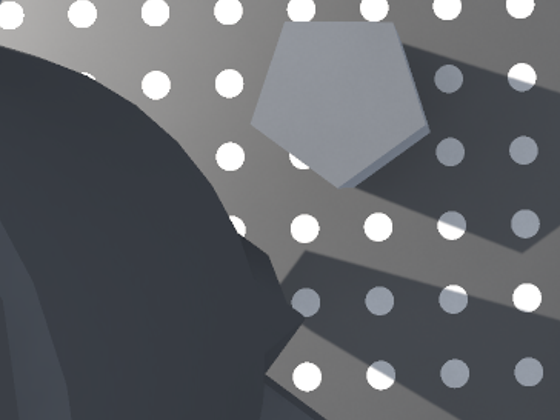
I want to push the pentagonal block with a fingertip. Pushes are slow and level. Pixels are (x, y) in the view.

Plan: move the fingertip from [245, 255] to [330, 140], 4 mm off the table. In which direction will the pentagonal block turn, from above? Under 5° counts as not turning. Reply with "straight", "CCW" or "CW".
straight

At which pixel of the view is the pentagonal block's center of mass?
[346, 102]

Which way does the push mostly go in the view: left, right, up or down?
up
